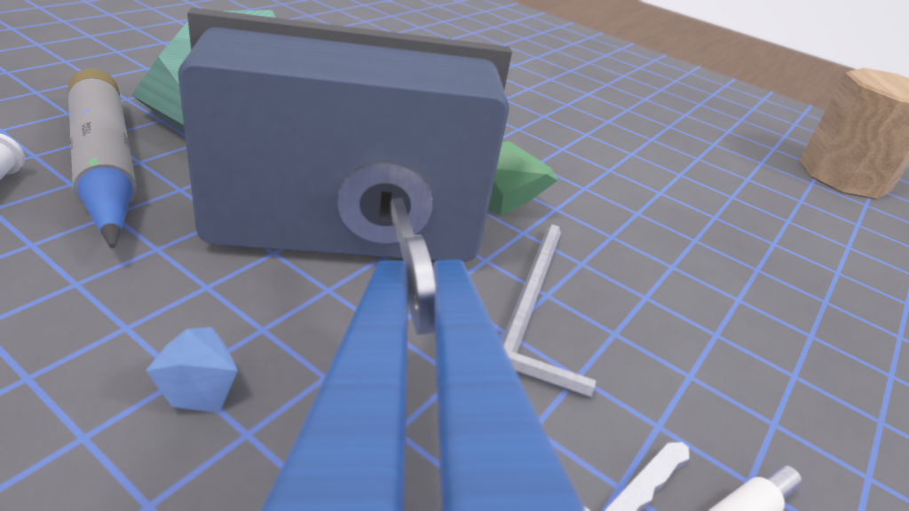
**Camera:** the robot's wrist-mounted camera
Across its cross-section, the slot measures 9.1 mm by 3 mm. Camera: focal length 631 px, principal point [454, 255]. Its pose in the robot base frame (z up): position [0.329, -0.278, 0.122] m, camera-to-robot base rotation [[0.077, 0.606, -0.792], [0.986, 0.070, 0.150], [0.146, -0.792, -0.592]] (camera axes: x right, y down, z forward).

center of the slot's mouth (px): [385, 205]
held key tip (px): [396, 206]
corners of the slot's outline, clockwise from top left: [381, 191], [392, 192], [389, 218], [379, 217]
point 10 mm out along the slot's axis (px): [385, 224]
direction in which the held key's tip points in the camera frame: [-0.23, -0.60, 0.77]
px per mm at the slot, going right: 3.5
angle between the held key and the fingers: 12°
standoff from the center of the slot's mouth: 8.6 mm
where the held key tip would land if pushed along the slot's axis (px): [396, 189]
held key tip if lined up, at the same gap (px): [385, 222]
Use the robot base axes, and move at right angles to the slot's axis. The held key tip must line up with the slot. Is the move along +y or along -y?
-y
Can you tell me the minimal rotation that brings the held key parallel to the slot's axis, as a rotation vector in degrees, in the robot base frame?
[0, 1, -9]
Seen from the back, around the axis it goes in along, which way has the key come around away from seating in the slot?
Counterclockwise
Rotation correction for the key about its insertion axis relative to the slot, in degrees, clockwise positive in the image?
+7
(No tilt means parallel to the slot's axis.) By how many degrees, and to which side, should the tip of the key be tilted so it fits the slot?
9° to the right
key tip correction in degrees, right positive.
9
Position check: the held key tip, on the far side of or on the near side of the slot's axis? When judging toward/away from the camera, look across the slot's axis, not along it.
near side
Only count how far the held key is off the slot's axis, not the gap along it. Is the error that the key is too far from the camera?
No
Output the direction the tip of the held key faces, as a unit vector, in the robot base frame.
[-0.99, -0.15, -0.01]
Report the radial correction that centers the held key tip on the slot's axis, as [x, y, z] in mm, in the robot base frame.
[0.0, -2.5, -5.5]
